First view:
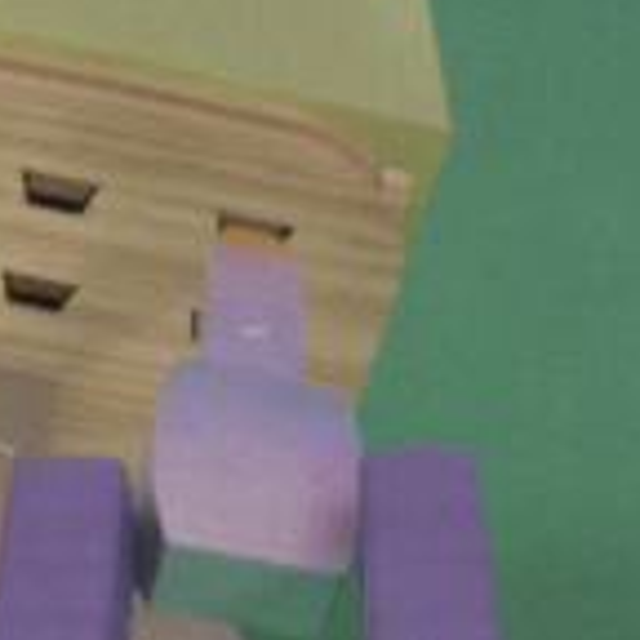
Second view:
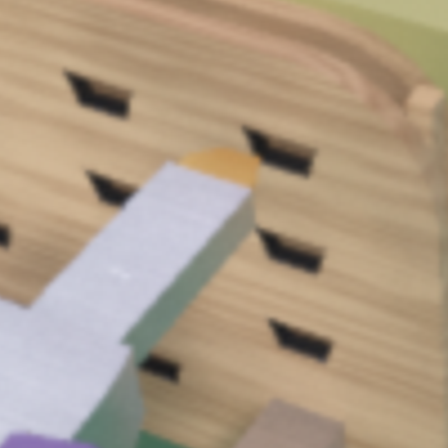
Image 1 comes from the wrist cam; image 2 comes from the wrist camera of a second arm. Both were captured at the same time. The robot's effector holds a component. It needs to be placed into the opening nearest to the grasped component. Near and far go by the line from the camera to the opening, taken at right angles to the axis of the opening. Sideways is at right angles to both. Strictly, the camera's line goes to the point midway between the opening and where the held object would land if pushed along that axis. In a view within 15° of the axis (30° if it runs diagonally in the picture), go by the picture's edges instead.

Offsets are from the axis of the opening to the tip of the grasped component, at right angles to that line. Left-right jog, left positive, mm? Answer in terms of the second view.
-2.6 mm
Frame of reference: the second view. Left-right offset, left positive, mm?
2.6 mm
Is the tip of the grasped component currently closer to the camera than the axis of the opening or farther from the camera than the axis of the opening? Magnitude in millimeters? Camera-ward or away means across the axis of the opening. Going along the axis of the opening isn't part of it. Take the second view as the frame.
Closer, 2.3 mm
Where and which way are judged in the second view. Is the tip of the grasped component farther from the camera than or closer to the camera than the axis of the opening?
Closer
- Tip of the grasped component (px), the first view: (251, 238)
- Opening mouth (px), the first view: (251, 236)
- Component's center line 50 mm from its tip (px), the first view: (245, 526)
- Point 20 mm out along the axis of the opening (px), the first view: (249, 331)
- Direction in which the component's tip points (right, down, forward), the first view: [-0.01, -0.60, 0.80]
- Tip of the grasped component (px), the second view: (242, 160)
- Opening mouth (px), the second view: (280, 154)
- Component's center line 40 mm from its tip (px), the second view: (16, 411)
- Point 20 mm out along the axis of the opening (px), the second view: (181, 266)
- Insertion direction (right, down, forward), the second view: [0.45, -0.63, 0.63]
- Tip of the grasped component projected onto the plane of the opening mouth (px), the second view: (271, 128)
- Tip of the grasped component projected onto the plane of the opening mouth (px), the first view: (252, 211)
